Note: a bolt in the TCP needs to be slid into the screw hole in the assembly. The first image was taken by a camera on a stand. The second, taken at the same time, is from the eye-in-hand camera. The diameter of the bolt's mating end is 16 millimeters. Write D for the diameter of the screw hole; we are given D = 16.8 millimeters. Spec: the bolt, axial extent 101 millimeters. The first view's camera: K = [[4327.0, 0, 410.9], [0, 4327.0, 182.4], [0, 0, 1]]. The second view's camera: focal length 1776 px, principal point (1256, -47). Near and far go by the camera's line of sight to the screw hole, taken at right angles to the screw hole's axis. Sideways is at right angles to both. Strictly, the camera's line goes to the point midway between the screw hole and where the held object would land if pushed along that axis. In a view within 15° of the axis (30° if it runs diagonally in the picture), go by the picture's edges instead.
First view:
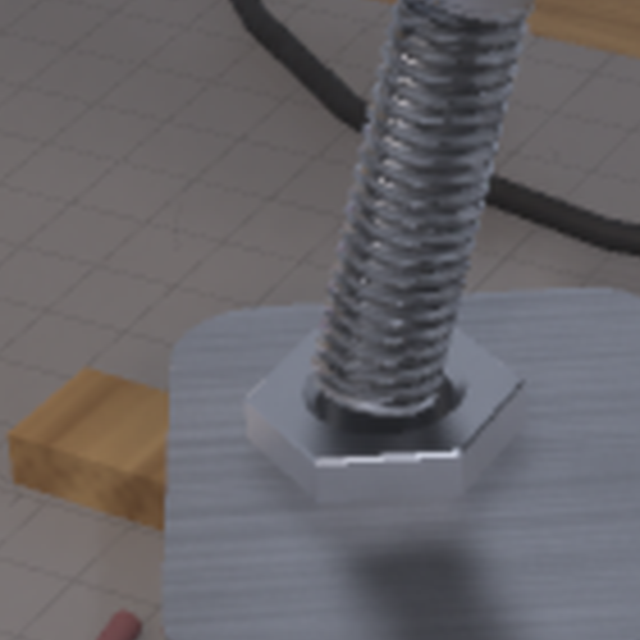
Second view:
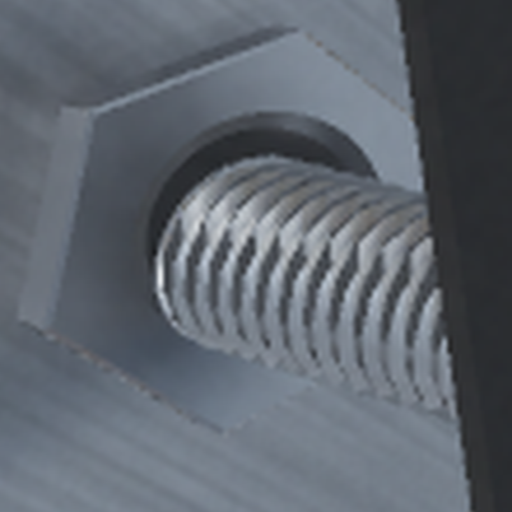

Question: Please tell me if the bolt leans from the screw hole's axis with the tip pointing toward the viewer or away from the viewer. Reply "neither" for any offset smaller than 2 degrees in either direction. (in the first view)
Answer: Toward
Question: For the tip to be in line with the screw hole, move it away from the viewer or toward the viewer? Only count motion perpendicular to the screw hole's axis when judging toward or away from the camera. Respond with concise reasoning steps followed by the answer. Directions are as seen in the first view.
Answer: The first view: tip at (372, 385), screw hole at (384, 388)
The second view: tip at (242, 249), screw hole at (265, 230)
Let g be the gap along the axis, d the offset away from the first view's camera, and s the offset to the right in the first view
s ≈ -1.4 mm
In the first view it looks 0.5 mm out along the axis: 0.84 g + 0.55 d = 0.5
In the second view it looks 2.0 mm across the axis (down is positive): -0.96 d + 0.27 s = 2.0
Solving: g = 2.2 mm, d = -2.5 mm
Answer: Away
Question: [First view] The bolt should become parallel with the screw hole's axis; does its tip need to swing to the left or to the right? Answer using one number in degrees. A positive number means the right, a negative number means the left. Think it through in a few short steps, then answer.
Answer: Tip at (372, 385)
50 mm back along its center line: (463, 3)
If it were straight, that would be at (345, 15)
The difference has a component of 118.7 px to the right
At about 8.83 px/mm, that's 118.7 / 8.83 = 13.4 mm
Its tail end leans asin(13.4 / 50) = 16° that way, so its tip points to the left
Answer: 16
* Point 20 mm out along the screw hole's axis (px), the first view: (374, 245)
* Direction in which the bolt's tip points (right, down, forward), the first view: [-0.21, 0.89, 0.41]
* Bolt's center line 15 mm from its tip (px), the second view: (376, 287)
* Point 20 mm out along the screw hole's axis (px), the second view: (380, 264)
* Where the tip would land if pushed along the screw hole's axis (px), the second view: (231, 246)
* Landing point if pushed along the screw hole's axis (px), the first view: (373, 400)
